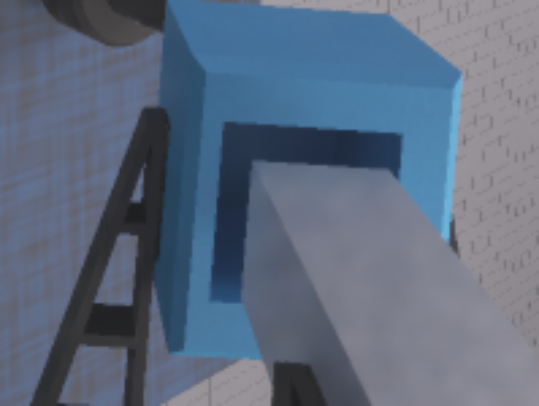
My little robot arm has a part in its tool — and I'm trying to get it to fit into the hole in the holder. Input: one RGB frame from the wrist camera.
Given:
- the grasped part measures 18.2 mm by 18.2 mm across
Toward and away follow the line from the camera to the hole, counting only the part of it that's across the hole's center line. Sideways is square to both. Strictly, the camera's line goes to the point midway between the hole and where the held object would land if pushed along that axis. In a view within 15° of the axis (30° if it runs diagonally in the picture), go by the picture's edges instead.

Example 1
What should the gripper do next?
It's lined up and straight, so slide it straight in.
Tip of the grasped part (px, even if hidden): (313,230)
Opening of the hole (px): (306,217)
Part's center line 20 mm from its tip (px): (360,317)
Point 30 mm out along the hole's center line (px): (380,353)
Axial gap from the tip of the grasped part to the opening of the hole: 3.6 mm
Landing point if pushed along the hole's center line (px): (306,217)
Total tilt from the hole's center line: 0 deg
